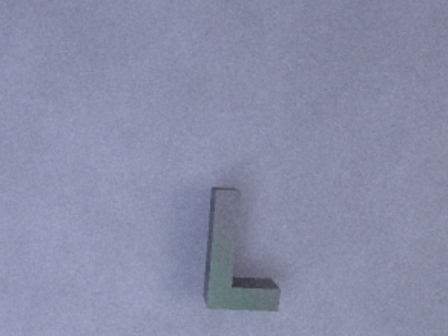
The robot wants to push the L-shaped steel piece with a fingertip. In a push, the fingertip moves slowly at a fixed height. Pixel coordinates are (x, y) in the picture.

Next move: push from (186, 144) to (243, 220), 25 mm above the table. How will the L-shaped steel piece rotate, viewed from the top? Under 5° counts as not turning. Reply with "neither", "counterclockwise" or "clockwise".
clockwise
